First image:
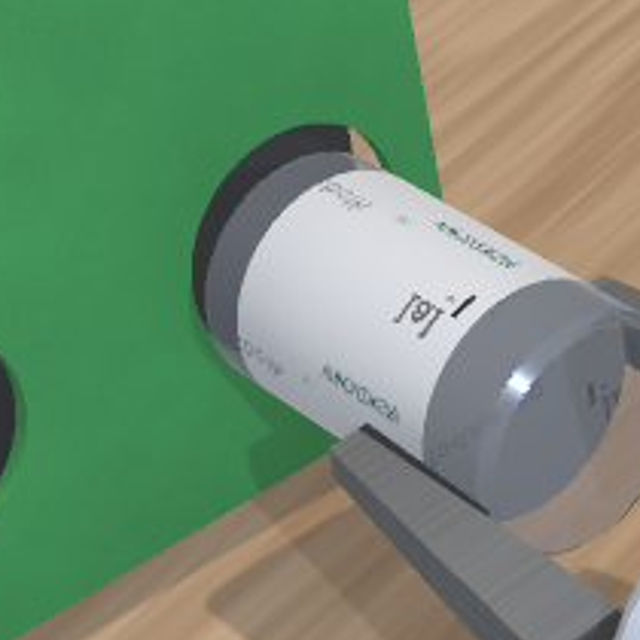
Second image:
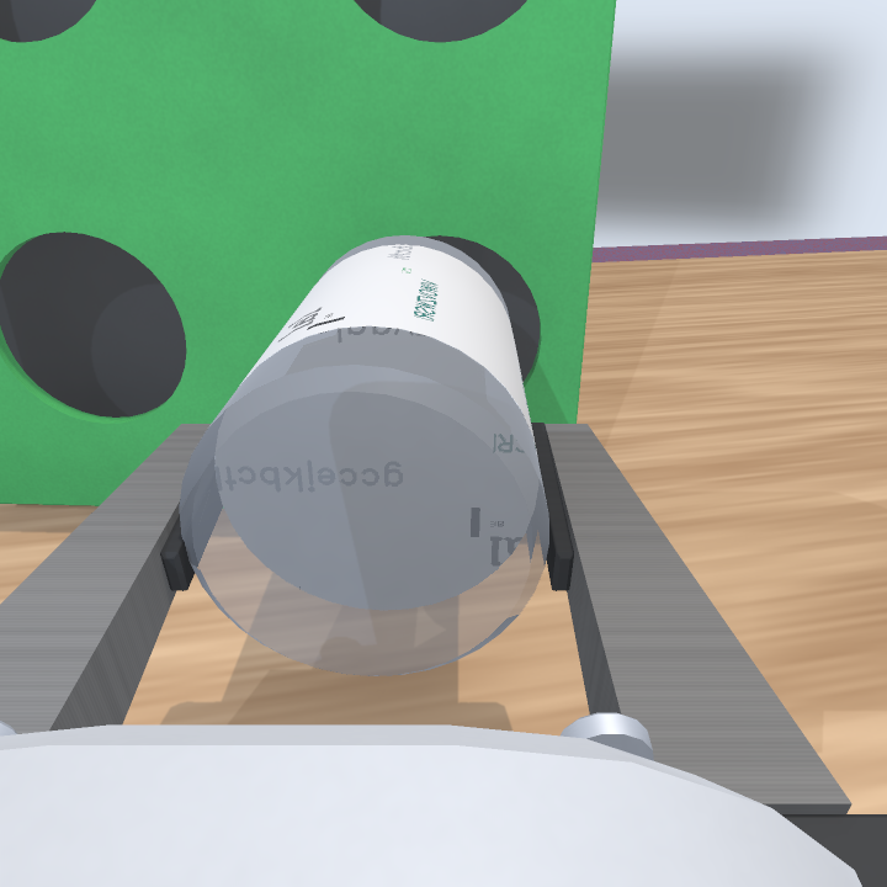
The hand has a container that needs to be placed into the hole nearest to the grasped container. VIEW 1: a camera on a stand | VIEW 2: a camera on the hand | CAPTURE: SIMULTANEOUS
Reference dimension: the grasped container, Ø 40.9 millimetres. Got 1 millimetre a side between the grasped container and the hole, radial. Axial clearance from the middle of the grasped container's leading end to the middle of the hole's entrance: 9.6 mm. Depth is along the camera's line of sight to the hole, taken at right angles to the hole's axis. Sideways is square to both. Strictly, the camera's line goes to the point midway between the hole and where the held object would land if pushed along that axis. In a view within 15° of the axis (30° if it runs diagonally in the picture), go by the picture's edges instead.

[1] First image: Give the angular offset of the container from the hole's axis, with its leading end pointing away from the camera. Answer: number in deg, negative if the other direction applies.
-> -1

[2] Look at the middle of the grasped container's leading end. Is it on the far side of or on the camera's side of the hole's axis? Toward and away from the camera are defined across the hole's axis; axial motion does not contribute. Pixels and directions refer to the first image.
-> camera's side

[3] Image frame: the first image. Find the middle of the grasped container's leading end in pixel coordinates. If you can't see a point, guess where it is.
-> (300, 264)

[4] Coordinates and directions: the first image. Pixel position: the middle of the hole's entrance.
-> (297, 243)

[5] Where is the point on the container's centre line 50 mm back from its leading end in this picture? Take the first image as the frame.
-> (494, 383)

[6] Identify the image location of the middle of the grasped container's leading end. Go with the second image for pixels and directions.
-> (408, 338)

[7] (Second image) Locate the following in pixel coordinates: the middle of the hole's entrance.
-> (440, 338)

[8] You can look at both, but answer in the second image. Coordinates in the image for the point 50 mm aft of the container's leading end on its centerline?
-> (383, 454)

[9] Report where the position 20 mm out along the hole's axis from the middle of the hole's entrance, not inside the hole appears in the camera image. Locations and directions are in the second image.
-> (435, 371)

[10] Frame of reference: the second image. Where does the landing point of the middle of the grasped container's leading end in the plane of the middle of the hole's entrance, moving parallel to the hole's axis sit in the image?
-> (412, 324)

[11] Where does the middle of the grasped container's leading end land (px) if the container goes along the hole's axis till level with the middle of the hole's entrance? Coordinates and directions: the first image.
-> (266, 243)
